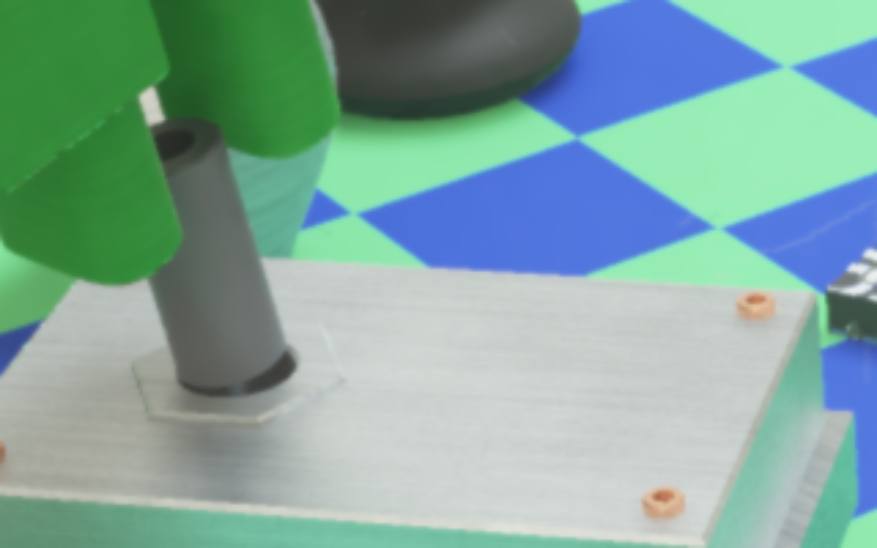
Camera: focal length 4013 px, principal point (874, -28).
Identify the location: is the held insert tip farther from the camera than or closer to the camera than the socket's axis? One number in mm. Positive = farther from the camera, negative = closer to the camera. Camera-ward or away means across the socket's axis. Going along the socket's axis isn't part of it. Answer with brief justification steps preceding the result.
Lower end at (231, 355), socket at (237, 366)
Gap along the axis ≈ 1.1 mm
Pushed straight in, it lands at (232, 364)
Its miss has a component of 2.6 px farther from the camera
Scale that way ≈ 4.61 px/mm
Offset = 2.6 / 4.61 = 0.6 mm
Final answer: 0.6
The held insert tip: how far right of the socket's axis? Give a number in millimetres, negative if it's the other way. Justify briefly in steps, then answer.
Lower end at (231, 355), socket at (237, 366)
Gap along the axis ≈ 1.1 mm
Pushed straight in, it lands at (232, 364)
Its miss has a component of 4.5 px left
Scale that way ≈ 9.74 px/mm
Offset = 4.5 / 9.74 = 0.5 mm
Final answer: -0.5
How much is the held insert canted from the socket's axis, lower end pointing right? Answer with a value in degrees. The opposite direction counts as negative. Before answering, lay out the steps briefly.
Lower end at (231, 355)
20 mm back along its center line: (180, 194)
If it were straight, that would be at (211, 183)
The difference has a component of 31.7 px left
At about 9.96 px/mm, that's 31.7 / 9.96 = 3.2 mm
Its rear end leans asin(3.2 / 20) = 9° that way, so its lower end points right
Final answer: 9
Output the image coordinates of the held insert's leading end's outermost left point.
(177, 370)
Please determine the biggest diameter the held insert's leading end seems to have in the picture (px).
113
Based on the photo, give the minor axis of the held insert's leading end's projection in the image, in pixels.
57
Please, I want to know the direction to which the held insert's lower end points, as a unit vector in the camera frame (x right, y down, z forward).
[0.19, 0.86, 0.47]
